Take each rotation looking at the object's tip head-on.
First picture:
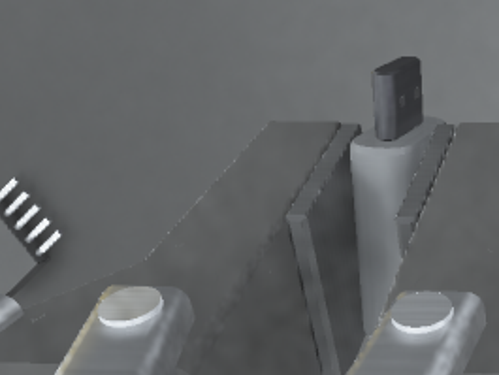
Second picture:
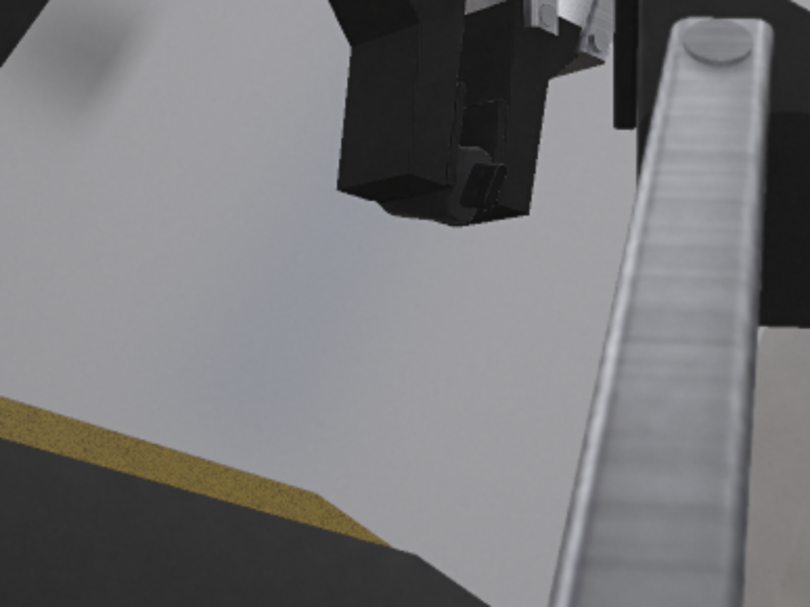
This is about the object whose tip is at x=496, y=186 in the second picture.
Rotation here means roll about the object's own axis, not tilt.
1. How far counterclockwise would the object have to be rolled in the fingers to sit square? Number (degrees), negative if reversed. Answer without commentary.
10
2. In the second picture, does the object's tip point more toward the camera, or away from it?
toward
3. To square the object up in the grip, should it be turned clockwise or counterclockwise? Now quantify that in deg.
counterclockwise, 10°
